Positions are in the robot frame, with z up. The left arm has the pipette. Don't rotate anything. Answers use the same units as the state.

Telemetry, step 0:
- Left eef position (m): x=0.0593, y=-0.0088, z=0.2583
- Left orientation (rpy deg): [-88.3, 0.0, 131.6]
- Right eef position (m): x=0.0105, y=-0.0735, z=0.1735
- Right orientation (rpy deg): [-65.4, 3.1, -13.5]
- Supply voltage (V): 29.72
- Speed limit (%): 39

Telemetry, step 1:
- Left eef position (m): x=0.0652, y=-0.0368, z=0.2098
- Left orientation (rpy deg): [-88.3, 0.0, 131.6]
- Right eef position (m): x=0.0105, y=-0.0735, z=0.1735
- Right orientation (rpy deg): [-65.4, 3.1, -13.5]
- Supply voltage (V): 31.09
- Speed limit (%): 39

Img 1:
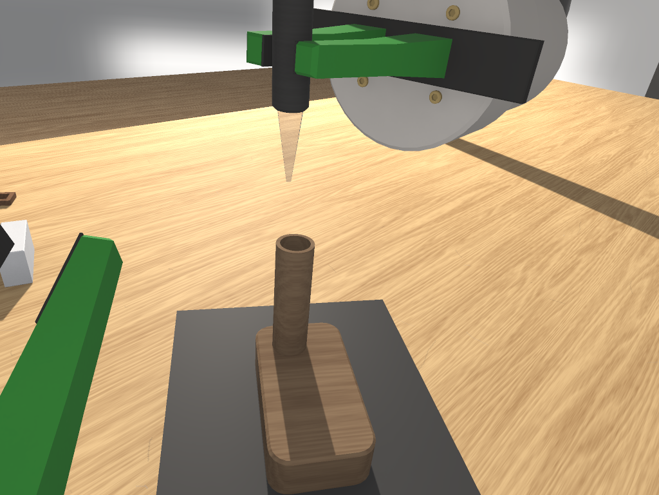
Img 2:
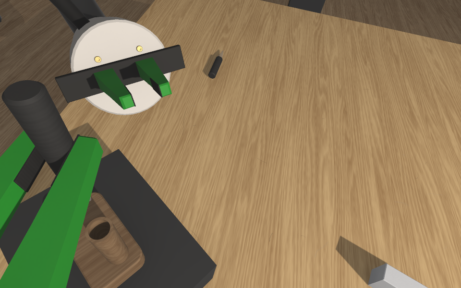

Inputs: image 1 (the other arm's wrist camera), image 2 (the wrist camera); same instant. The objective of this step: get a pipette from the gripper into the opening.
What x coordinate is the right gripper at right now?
0.0105 m
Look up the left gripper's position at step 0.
x=0.0593, y=-0.0088, z=0.2583
